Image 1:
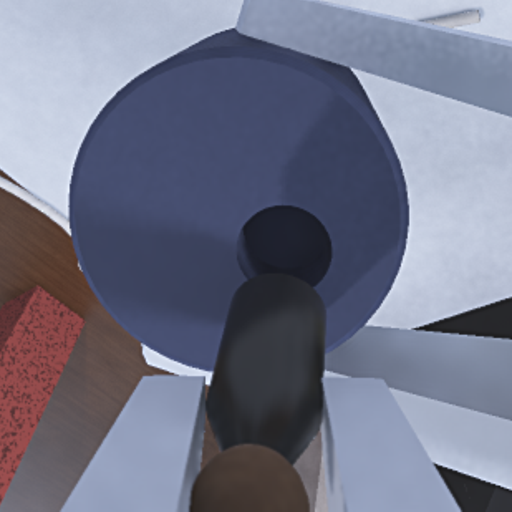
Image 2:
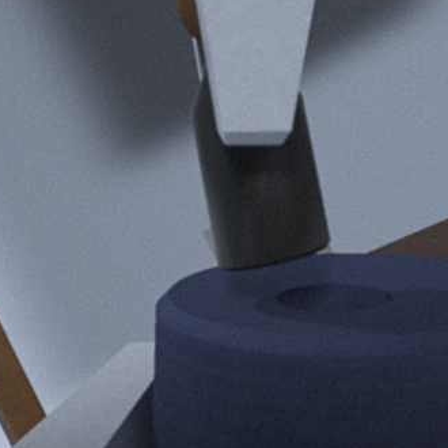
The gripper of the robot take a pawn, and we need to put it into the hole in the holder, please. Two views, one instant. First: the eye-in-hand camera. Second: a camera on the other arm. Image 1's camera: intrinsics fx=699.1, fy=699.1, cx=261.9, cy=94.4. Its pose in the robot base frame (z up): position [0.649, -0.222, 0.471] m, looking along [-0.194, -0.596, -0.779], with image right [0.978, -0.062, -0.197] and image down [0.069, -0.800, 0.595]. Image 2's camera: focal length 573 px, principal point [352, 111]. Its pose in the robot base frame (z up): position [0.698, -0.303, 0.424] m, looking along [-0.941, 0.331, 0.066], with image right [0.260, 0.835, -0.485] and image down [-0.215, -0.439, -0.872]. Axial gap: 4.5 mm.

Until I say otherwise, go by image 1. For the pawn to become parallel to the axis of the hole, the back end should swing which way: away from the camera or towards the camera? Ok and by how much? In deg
11 deg towards

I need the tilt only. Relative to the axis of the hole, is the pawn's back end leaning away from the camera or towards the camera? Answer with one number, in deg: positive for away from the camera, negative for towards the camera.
11

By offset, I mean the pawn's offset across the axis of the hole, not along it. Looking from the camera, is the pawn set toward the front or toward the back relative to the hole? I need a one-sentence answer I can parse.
It is set toward the back.

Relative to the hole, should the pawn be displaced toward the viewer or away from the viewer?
Toward the viewer

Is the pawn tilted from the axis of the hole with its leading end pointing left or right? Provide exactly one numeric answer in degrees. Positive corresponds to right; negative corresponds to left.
2

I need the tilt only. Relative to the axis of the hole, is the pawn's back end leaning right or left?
left

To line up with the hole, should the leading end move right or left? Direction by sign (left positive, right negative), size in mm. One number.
0.0
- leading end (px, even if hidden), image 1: [278, 312]
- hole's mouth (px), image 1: [284, 251]
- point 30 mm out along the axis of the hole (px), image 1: [272, 379]
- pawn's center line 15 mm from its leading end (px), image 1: [264, 401]
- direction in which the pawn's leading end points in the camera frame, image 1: [0.11, -0.34, 0.93]
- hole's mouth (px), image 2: [333, 296]
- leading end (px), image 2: [275, 256]
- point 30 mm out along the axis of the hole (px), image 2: [334, 24]
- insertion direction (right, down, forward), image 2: [0.00, 1.00, -0.08]
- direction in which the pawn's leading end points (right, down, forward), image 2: [0.20, 0.98, -0.07]
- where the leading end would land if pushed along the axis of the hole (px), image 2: [275, 299]
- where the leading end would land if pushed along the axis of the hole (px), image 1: [279, 296]

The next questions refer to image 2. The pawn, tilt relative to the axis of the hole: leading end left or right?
right

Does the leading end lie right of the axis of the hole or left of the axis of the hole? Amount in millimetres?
6.3 mm left

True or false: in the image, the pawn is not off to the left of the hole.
False
